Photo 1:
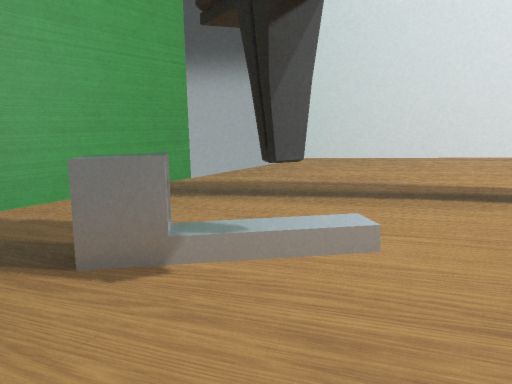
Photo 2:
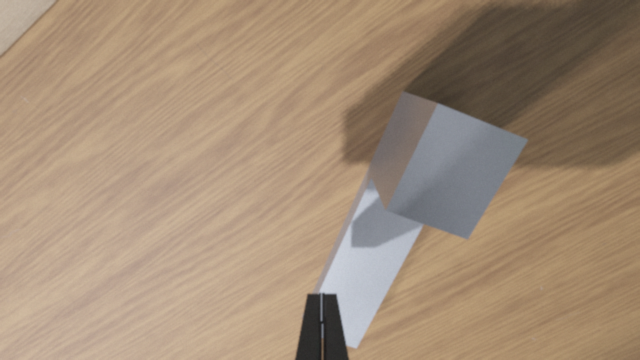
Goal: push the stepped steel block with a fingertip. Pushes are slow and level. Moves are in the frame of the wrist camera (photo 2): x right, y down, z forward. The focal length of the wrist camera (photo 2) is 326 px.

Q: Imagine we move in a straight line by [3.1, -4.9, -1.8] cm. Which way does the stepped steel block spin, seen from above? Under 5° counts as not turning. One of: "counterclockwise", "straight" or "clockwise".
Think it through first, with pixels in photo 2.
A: The push goes from [321, 305] to [410, 186].
In photo 2, it goes mostly up.
The center of mass is at [400, 205]. Projected to the push's height, it's at [416, 234].
The push's line passes left of the center of mass.
Pushing up, left of the center of mass, turns it clockwise.
Answer: clockwise

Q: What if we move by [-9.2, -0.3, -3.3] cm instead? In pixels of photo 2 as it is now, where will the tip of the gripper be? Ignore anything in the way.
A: [15, 339]

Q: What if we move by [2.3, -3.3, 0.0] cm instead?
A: [379, 222]

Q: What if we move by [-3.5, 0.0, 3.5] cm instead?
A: [253, 279]
